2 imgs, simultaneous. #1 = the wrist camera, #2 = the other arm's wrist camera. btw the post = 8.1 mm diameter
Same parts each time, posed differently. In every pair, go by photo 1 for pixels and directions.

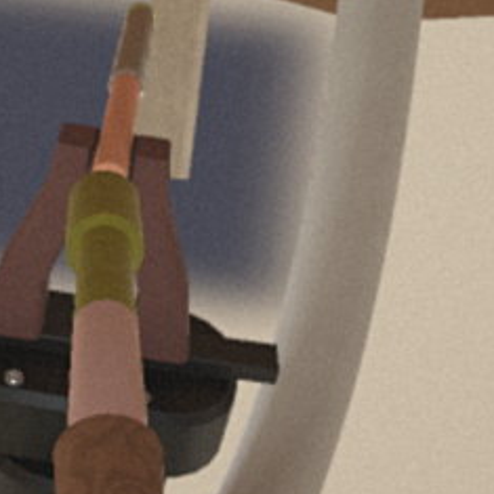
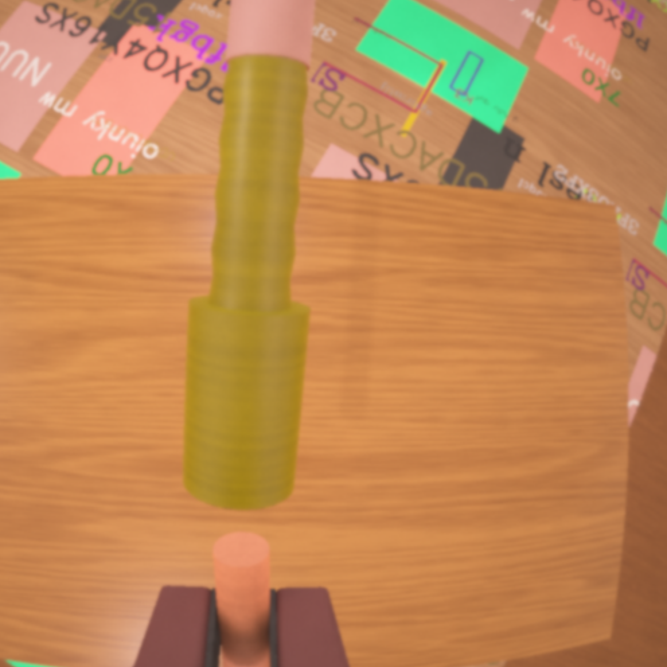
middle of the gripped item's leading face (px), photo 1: x=103, y=202

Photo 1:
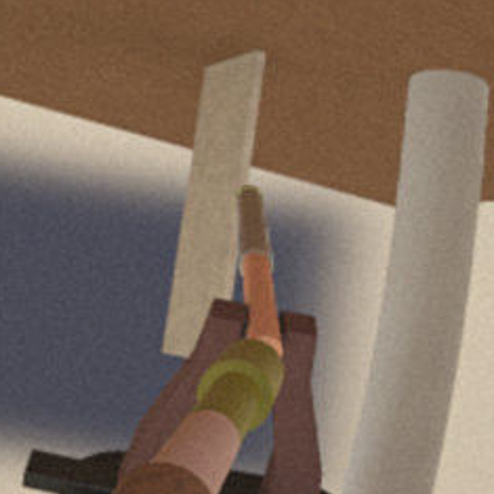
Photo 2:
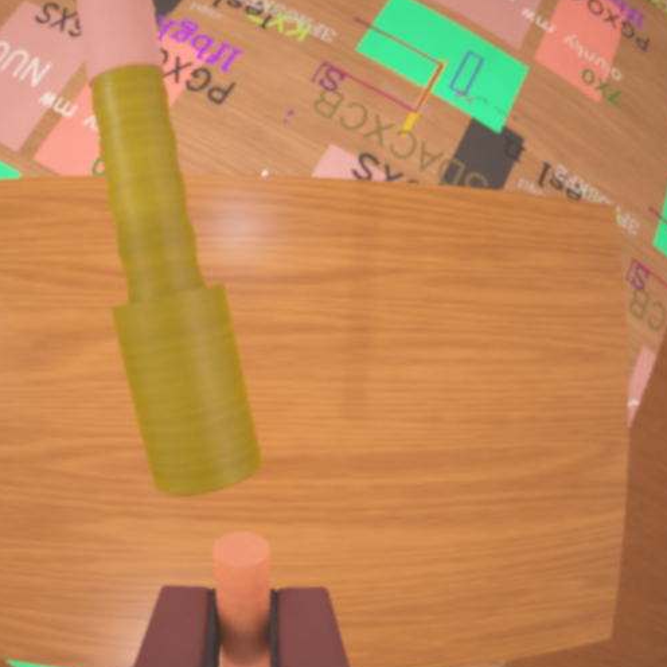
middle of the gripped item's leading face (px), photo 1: x=250, y=371

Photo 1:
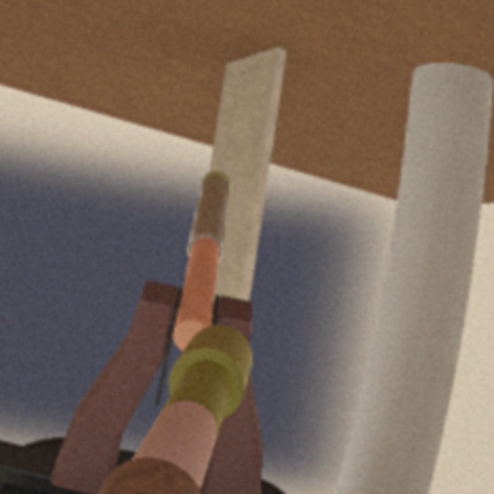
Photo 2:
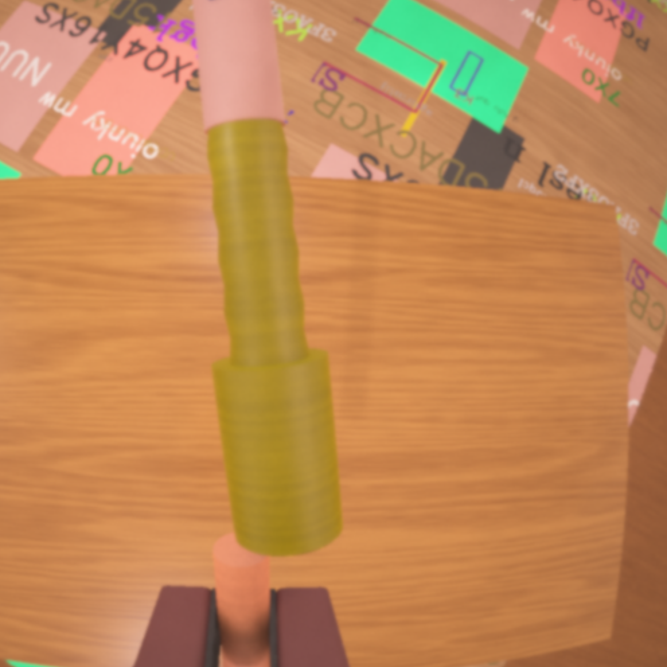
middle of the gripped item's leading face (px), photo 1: x=218, y=357

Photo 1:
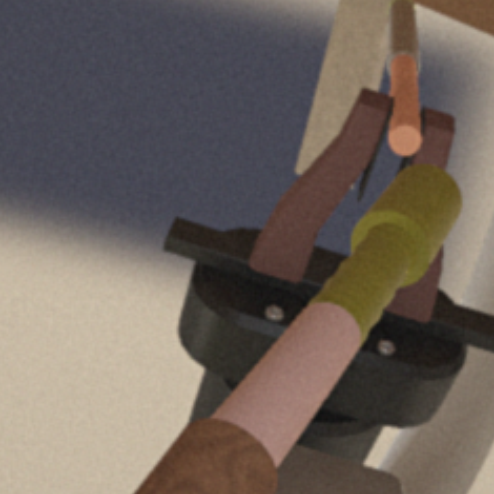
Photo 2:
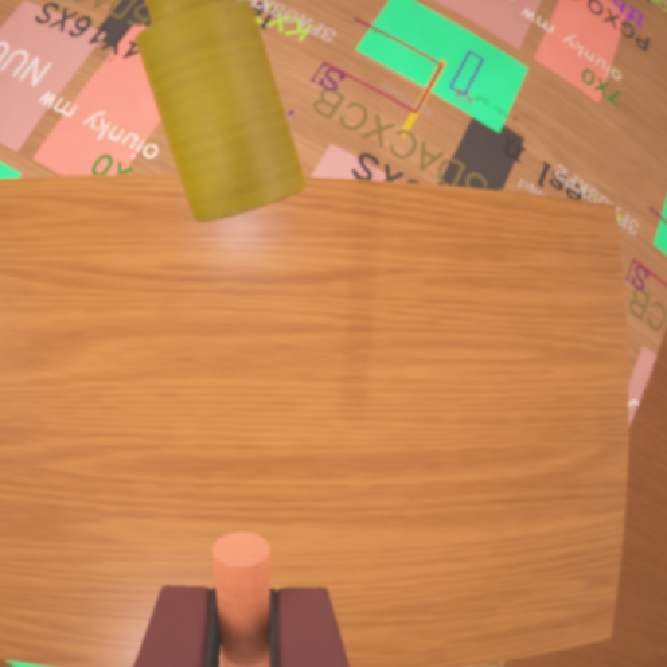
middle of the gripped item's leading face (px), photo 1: x=426, y=198
